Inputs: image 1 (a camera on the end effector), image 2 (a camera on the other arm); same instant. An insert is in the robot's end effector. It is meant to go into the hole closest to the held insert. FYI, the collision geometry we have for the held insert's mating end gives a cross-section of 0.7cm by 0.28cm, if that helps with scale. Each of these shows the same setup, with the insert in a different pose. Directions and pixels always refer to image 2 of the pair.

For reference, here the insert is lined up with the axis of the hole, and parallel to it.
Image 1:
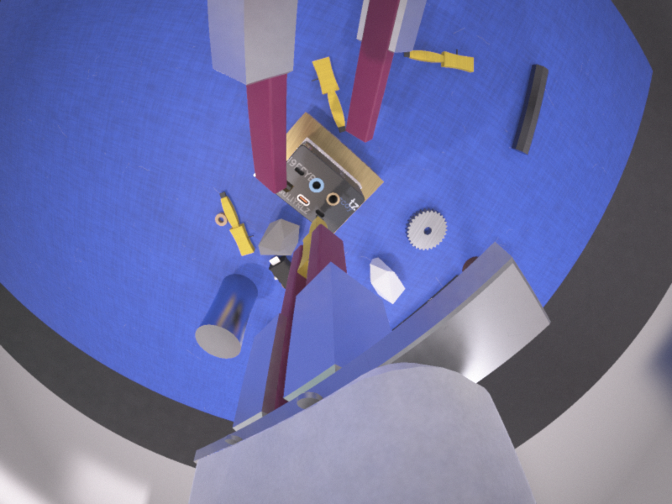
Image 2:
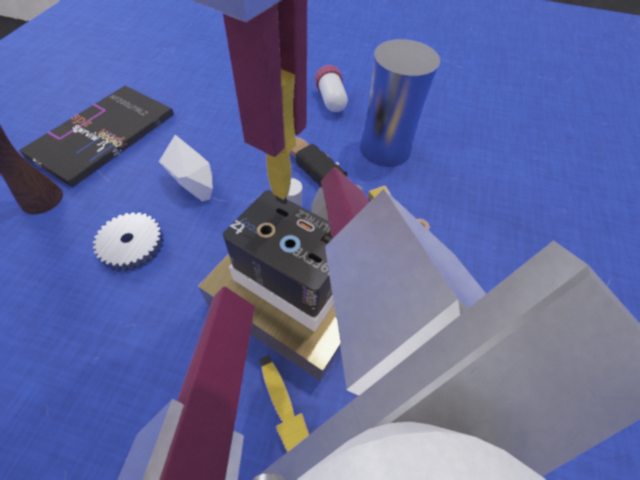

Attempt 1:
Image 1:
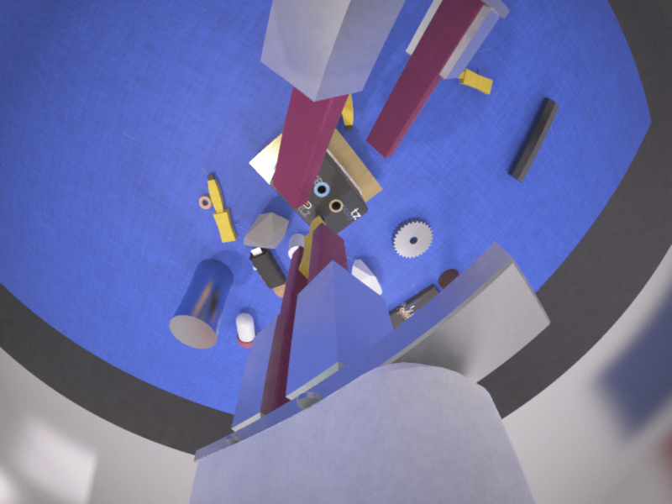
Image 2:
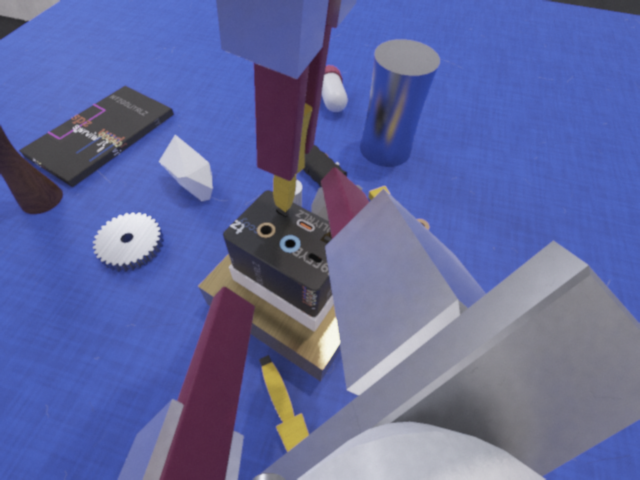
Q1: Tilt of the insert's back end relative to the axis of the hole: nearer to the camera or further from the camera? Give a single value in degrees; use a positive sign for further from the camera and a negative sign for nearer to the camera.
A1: -4
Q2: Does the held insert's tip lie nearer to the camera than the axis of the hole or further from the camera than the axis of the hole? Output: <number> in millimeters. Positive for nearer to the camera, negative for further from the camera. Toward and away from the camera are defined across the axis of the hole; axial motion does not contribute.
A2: +0.2
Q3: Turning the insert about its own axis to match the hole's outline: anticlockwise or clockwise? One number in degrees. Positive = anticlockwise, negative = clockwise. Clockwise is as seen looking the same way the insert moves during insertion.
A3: +2
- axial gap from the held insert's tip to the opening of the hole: 0.7 mm
